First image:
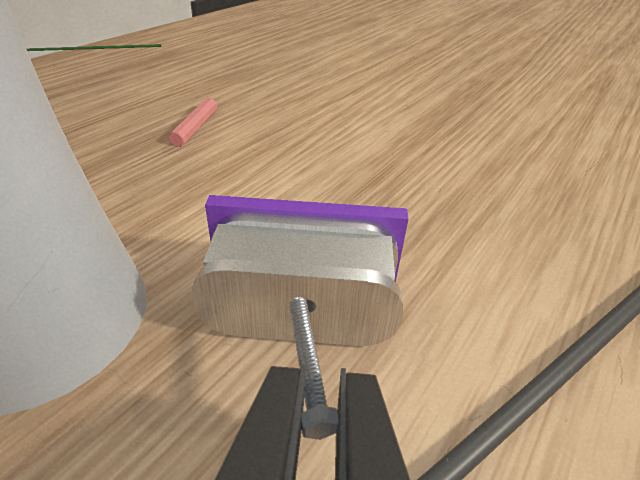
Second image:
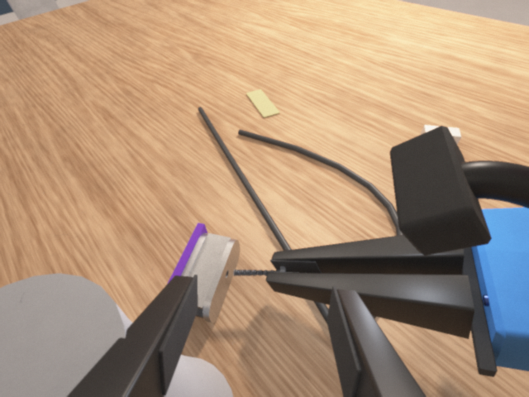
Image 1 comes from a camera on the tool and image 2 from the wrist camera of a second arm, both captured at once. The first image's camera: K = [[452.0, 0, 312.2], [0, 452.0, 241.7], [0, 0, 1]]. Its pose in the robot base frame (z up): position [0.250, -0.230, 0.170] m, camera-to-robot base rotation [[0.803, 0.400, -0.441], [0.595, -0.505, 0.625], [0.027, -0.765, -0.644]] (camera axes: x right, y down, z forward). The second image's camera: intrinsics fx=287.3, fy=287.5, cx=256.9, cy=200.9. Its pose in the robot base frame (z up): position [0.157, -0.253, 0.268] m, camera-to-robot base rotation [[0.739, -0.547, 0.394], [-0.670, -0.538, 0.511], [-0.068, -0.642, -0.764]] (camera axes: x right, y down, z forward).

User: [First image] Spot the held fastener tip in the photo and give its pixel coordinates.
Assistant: (297, 302)
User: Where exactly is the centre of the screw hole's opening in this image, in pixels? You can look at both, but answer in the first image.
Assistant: (306, 306)
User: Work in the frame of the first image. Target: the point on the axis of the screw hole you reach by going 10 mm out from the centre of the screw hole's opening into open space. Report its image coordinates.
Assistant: (303, 332)
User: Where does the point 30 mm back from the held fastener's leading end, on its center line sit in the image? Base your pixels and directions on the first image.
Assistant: (315, 401)
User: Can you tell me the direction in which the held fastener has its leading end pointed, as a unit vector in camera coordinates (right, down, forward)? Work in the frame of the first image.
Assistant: [-0.16, -0.64, 0.75]
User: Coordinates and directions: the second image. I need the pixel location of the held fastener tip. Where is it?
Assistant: (234, 272)
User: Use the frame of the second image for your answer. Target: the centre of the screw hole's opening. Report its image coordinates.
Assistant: (227, 273)
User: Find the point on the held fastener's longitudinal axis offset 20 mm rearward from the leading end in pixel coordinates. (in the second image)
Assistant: (261, 272)
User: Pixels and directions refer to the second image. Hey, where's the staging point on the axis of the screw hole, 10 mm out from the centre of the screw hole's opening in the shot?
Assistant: (239, 276)
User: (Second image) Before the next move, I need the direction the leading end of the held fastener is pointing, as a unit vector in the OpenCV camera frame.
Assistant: [-1.00, 0.01, 0.07]
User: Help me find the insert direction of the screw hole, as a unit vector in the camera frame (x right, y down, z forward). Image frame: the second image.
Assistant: [-0.96, -0.17, 0.23]
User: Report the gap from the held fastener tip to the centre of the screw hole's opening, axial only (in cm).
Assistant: 0.74 cm
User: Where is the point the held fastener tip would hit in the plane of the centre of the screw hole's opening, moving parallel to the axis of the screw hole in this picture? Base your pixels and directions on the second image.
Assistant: (224, 270)
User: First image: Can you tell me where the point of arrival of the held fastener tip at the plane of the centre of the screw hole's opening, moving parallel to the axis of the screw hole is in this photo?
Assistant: (300, 283)
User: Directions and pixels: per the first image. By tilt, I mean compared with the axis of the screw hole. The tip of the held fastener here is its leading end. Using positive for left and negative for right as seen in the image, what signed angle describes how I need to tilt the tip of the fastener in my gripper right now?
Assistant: -13.8°
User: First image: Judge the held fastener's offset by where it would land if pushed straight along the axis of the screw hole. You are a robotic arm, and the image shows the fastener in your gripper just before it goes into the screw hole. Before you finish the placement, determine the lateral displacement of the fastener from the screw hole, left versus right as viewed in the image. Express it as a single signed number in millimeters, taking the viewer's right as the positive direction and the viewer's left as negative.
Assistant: -2.6 mm
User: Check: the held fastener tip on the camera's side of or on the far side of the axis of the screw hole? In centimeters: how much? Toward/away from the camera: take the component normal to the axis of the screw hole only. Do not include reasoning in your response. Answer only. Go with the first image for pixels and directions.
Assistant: camera's side, 0.93 cm
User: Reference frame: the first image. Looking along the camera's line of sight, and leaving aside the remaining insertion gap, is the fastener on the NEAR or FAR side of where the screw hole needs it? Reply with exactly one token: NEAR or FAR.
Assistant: NEAR
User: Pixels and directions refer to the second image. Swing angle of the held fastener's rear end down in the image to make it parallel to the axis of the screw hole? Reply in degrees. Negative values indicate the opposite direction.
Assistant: +12.6
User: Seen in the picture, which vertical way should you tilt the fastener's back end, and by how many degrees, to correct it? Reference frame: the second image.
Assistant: Down, 12.6°
